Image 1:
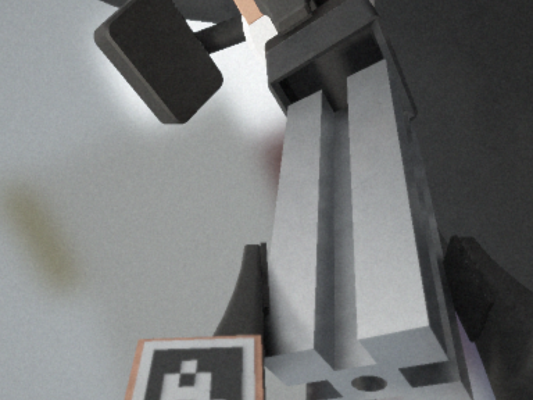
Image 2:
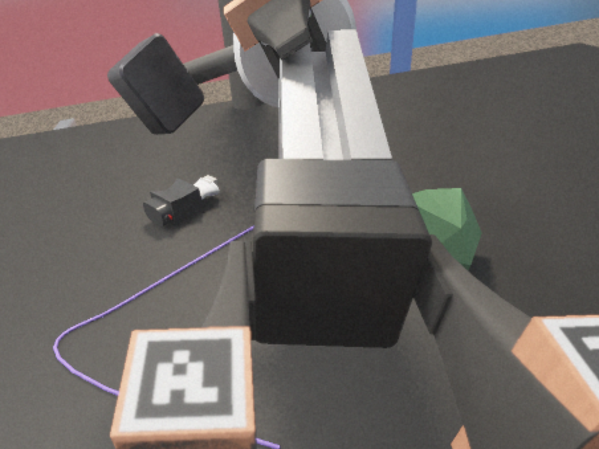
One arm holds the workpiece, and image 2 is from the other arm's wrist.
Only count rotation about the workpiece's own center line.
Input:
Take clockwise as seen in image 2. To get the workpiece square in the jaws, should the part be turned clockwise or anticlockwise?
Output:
Anticlockwise

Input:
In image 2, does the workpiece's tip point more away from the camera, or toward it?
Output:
Toward

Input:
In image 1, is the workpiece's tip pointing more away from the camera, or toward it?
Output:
Away

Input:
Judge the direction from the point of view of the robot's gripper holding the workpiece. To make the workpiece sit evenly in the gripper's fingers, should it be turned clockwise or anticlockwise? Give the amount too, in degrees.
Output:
Clockwise, 30°

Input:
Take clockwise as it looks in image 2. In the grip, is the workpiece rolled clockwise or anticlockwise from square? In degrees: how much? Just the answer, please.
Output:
Clockwise, 30°

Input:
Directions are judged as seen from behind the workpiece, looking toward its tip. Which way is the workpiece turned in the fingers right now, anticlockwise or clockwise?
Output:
Anticlockwise
